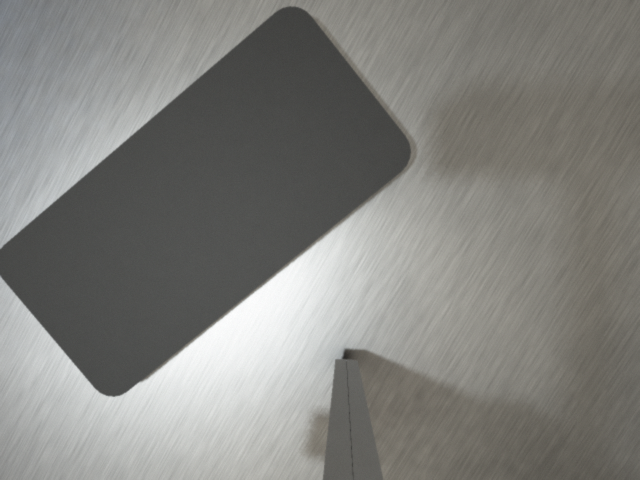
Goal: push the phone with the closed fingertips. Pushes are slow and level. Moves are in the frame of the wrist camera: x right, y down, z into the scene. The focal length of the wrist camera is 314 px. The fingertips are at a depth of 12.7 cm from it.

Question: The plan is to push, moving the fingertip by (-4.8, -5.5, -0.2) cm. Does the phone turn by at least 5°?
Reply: No

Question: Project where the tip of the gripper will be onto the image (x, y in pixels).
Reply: (225, 230)

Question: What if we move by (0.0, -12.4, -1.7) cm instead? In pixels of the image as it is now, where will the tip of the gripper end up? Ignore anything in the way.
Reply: (349, 33)
